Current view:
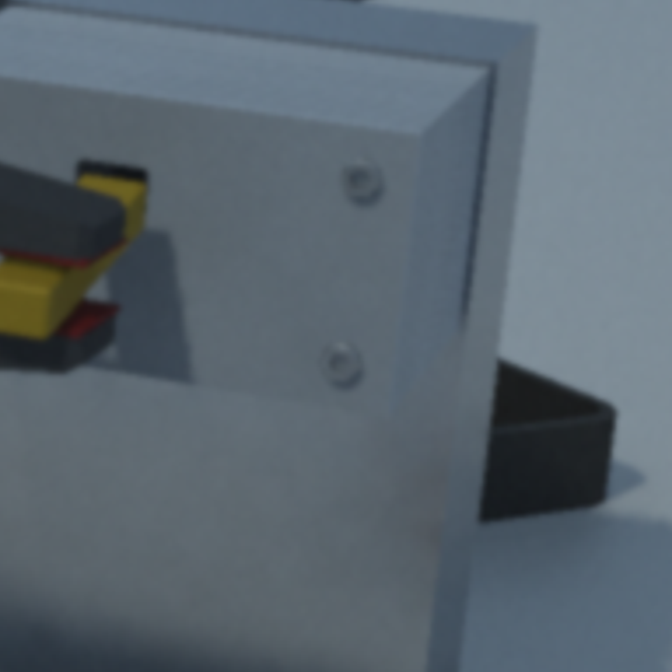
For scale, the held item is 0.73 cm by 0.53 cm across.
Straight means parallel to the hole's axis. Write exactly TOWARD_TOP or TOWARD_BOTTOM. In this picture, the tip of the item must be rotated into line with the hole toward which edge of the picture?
TOWARD_BOTTOM
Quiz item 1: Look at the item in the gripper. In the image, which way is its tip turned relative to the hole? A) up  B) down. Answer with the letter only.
A
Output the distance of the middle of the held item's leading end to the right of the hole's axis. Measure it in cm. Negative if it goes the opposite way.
0.18
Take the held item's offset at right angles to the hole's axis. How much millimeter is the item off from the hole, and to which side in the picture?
1.8 mm to the right
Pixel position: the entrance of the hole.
[110, 191]
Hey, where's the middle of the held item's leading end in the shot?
[113, 201]
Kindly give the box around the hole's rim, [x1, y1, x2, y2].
[71, 157, 150, 224]
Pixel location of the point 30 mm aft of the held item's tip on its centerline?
[32, 289]
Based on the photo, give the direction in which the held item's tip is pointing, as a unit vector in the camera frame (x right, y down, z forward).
[0.40, -0.30, 0.87]
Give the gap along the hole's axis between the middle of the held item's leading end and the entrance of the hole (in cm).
0.53 cm
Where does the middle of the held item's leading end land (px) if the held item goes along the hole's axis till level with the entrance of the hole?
[127, 192]
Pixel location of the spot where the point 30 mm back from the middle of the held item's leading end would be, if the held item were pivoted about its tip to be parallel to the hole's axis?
[32, 261]
